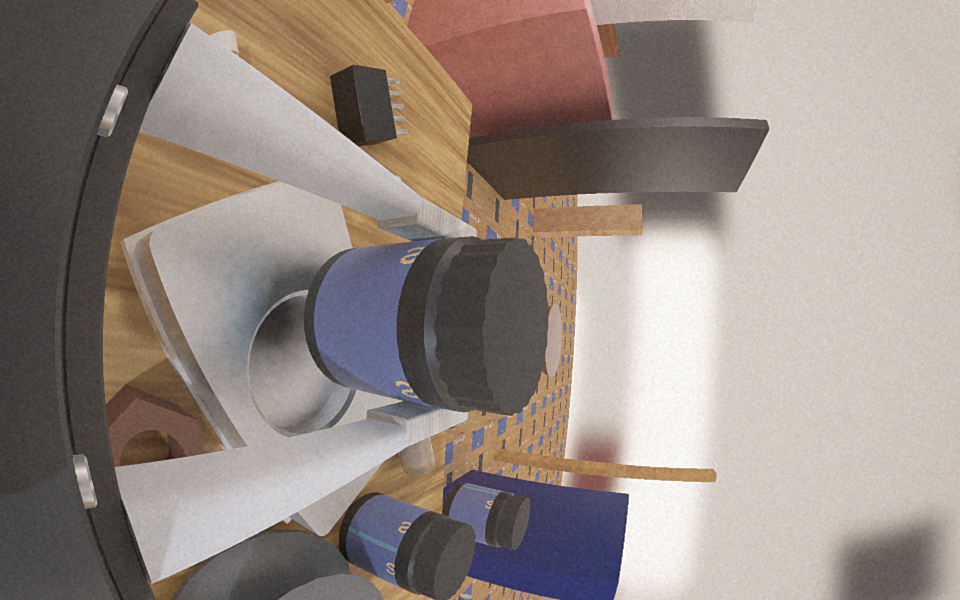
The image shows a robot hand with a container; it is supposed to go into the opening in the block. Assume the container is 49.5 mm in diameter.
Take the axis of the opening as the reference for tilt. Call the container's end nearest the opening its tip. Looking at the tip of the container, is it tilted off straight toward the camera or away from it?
Away
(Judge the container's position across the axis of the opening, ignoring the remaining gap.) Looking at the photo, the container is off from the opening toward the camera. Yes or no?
No
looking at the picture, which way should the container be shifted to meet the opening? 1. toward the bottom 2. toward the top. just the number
1
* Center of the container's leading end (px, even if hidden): [356, 318]
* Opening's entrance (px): [311, 366]
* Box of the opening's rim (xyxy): [251, 295, 358, 434]
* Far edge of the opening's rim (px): [358, 368]
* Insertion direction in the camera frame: [-0.91, -0.02, 0.42]
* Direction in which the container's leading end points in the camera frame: [-0.89, -0.01, 0.46]
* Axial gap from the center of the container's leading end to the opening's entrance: 12.1 mm
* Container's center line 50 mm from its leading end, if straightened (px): [485, 325]
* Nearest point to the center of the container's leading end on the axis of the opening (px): [333, 370]
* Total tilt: 3°
